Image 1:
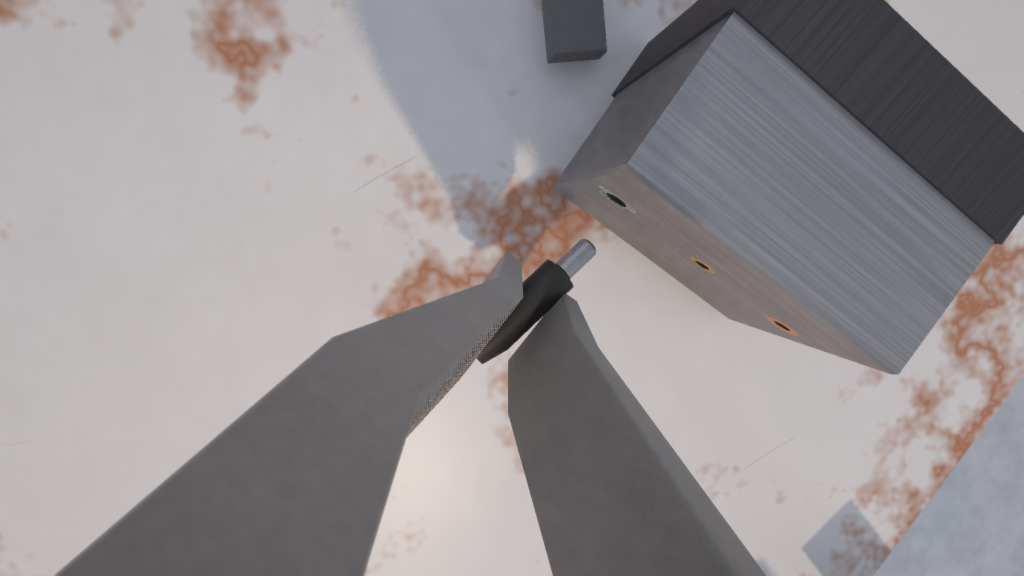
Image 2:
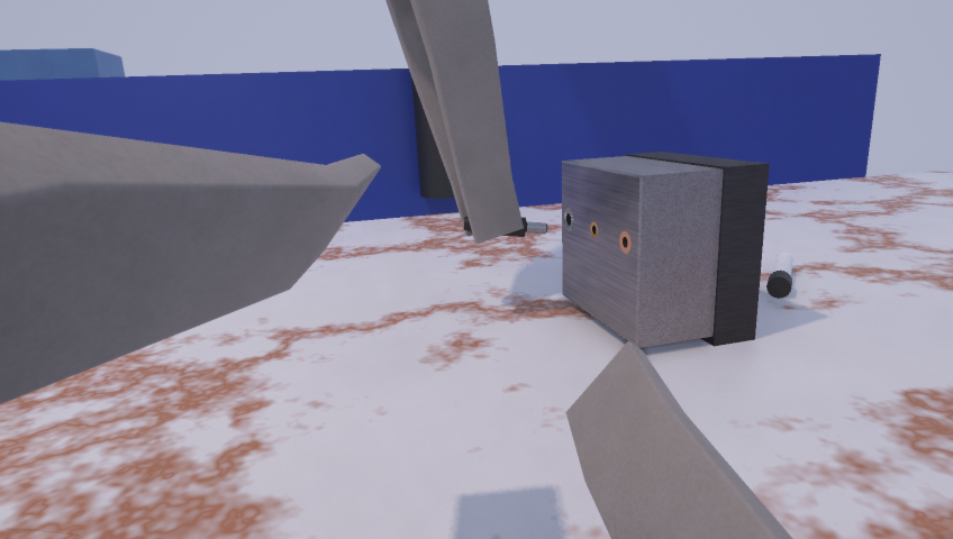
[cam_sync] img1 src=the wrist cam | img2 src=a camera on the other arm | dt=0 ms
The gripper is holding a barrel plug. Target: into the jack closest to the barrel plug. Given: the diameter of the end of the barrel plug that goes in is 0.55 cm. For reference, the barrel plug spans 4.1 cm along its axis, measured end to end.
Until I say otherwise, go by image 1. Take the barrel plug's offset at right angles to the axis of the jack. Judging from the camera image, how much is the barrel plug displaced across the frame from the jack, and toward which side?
1.2 mm toward the right
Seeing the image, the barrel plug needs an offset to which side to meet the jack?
The left
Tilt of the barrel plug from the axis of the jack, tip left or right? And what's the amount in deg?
right, 11°
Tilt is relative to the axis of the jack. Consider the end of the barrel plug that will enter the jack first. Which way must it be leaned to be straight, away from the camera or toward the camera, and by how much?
Toward the camera, 10°
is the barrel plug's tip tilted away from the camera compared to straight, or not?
yes
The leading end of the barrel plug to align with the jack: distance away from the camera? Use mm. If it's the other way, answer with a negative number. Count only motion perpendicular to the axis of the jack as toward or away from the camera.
-3.5
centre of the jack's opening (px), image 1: (616, 199)
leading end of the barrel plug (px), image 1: (590, 244)
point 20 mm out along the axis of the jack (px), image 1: (570, 265)
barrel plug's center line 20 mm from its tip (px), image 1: (534, 297)
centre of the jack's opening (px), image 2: (568, 219)
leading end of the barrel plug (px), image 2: (547, 228)
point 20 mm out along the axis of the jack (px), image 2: (531, 223)
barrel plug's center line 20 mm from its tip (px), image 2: (506, 226)
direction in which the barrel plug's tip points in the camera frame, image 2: [1.00, 0.06, 0.05]
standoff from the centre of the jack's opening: 12.4 mm
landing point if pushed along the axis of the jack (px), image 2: (570, 226)
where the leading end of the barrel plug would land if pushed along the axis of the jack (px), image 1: (618, 204)
